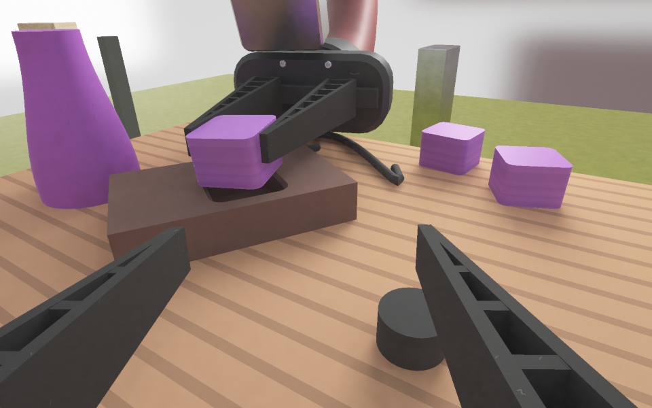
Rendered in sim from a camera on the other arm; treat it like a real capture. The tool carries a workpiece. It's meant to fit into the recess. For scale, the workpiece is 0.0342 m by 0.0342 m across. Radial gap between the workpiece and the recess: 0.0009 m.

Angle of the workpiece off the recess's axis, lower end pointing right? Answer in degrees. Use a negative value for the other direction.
5

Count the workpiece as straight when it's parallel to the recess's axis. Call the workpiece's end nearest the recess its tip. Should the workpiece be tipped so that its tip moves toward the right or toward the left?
Its tip should move toward the left.

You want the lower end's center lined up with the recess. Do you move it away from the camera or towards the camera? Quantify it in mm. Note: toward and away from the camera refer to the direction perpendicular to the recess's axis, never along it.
away, 1.3 mm

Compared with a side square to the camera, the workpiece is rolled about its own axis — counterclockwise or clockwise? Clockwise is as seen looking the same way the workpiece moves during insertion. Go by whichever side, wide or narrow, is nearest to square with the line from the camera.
clockwise
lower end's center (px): (242, 172)
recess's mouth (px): (242, 181)
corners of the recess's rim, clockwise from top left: (201, 175), (265, 164), (287, 187), (214, 202)
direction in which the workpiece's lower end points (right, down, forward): [0.08, 0.86, 0.50]
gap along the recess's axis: 5.5 mm
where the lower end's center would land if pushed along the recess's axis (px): (243, 182)
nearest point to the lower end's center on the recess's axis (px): (241, 171)
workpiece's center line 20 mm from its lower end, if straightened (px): (237, 134)
